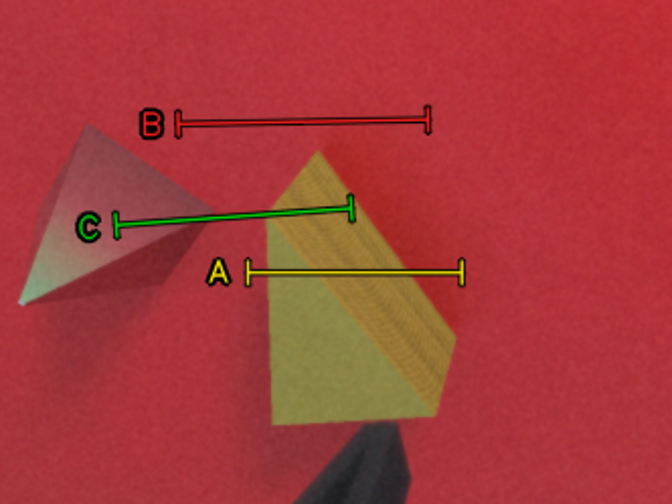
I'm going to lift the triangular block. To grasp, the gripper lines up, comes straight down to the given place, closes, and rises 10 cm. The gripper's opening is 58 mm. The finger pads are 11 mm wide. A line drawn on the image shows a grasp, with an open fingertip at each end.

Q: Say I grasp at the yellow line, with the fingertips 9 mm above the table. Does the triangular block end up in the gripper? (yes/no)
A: yes
